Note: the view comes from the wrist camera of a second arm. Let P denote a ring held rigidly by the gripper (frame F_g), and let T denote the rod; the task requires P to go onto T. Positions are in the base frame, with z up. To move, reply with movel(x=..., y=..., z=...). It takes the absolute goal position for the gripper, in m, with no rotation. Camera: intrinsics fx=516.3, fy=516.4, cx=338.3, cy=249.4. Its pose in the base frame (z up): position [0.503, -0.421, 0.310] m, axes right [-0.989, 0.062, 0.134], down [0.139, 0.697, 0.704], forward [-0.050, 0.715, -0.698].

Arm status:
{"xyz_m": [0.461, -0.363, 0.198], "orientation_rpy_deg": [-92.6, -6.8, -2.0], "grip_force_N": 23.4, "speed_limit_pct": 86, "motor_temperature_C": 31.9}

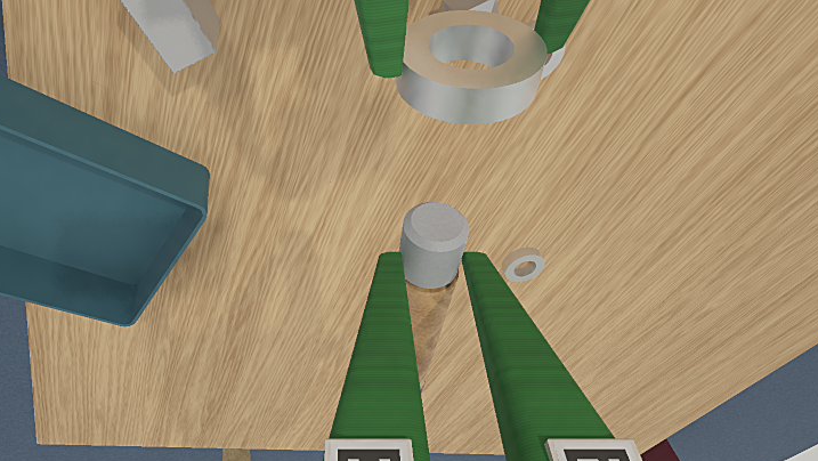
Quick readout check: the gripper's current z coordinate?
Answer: 0.198 m

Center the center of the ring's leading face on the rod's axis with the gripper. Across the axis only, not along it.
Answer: movel(x=0.466, y=-0.362, z=0.212)

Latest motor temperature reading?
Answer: 31.9 C
